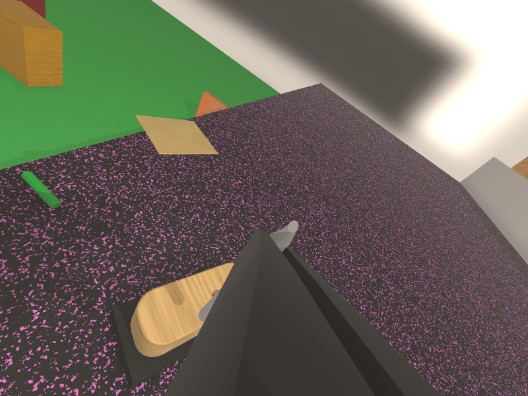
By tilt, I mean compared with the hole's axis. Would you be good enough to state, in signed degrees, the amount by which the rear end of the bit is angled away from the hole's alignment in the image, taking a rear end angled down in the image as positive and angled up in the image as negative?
+2.1°
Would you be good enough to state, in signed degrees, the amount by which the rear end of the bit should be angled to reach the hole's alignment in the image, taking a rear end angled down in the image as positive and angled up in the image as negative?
-2.1°
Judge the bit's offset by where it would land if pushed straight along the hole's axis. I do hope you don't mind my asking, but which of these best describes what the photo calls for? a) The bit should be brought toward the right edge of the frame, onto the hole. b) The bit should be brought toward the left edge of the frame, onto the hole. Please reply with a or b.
a
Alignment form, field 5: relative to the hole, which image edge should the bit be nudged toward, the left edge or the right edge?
Right edge
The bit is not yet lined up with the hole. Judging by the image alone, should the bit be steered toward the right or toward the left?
Toward the right
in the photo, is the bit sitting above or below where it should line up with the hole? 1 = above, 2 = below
2
